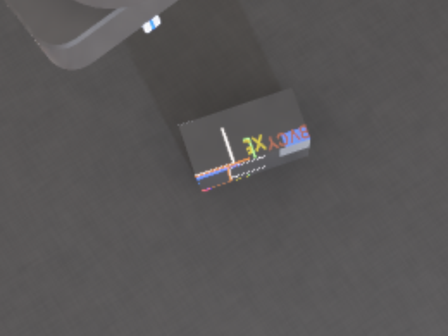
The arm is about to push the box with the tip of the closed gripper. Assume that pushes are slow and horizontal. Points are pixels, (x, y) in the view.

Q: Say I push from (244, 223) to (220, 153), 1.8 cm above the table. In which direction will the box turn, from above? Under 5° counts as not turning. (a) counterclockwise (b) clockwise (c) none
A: b
